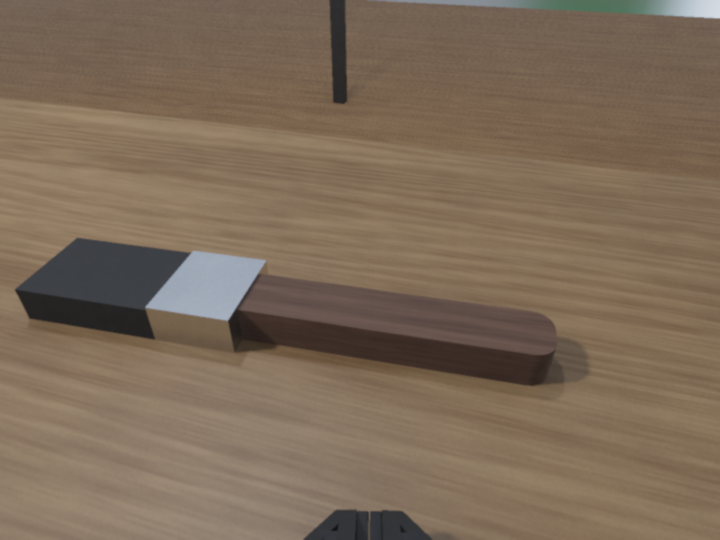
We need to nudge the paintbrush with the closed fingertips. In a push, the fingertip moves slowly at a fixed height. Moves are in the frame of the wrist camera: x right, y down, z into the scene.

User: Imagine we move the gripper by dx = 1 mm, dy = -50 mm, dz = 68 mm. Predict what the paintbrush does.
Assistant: It slides, and turns counterclockwise by about 20° (seen from above).

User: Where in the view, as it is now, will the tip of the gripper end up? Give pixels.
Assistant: [370, 274]

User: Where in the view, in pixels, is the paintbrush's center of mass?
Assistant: [255, 305]
